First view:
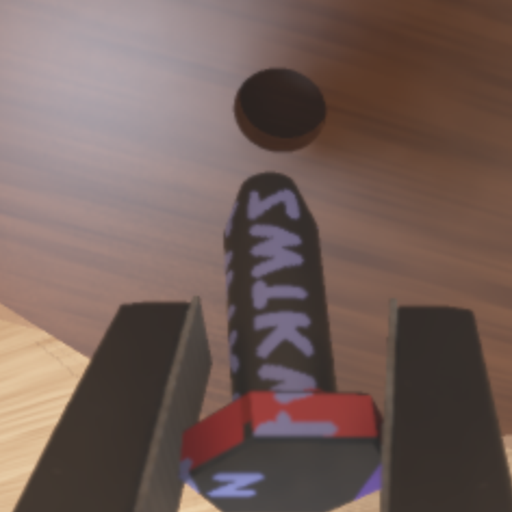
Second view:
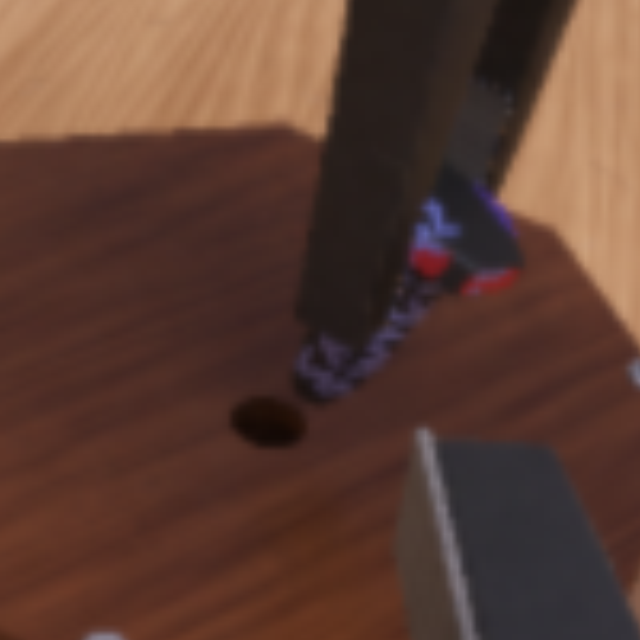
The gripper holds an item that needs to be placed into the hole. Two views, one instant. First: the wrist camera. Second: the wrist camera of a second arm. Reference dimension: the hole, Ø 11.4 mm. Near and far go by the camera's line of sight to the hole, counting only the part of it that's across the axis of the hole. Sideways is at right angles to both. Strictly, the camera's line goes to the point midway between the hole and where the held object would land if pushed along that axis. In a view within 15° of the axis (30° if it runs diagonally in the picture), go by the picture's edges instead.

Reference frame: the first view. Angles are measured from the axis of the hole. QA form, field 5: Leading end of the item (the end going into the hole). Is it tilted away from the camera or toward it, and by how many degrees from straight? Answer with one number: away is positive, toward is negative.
-17.8°
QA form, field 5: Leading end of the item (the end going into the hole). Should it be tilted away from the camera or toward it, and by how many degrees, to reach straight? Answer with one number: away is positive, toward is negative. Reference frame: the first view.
17.8°
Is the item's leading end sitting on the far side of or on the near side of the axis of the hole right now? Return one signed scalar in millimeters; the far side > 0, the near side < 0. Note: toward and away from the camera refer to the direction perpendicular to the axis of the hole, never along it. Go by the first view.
5
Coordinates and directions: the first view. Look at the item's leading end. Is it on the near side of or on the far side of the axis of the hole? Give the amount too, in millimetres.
5 mm to the far side
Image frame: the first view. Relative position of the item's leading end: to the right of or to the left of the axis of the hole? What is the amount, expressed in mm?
2 mm right
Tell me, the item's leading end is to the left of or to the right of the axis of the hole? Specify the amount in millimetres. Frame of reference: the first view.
2 mm right
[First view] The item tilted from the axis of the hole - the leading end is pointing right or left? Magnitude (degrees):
16.2 degrees left
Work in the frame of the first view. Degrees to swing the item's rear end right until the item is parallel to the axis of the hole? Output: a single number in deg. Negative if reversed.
-16.2
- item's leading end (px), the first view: (268, 190)
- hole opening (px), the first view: (279, 111)
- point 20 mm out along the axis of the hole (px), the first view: (252, 191)
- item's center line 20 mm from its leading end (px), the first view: (279, 341)
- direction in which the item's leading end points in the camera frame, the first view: [-0.16, -0.84, 0.51]
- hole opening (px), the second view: (268, 422)
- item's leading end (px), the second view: (310, 387)
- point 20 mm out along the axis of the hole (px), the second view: (287, 311)
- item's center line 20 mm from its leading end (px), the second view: (390, 292)
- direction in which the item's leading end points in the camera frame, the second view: [-0.45, 0.60, 0.66]
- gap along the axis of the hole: 10 mm
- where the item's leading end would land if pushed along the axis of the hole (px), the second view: (299, 440)
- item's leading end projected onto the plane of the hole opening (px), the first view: (279, 152)
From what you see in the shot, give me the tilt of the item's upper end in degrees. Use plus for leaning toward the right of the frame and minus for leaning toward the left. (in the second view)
23.9°
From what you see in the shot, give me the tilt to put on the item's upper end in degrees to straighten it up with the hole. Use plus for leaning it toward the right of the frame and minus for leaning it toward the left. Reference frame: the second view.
-23.9°
